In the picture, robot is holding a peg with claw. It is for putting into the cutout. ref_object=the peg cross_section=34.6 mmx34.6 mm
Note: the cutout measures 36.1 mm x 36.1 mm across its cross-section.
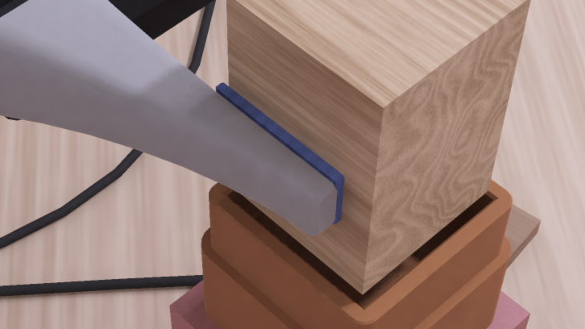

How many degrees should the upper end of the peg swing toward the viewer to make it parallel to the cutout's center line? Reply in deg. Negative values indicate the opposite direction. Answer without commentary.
0
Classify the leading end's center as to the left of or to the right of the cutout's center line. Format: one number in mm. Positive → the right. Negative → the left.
-0.2
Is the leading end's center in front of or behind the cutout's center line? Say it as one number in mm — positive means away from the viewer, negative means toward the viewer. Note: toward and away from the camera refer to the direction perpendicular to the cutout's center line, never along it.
0.4
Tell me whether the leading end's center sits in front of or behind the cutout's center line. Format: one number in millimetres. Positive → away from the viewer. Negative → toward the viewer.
0.4
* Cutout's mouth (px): (359, 195)
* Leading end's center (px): (359, 188)
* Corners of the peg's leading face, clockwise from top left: (231, 186), (356, 94), (488, 190), (362, 294)
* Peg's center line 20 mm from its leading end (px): (366, 118)
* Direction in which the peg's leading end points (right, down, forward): [0.03, 0.61, 0.79]
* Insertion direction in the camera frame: [0.03, 0.61, 0.79]
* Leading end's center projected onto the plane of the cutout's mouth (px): (358, 193)
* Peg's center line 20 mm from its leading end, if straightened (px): (366, 118)
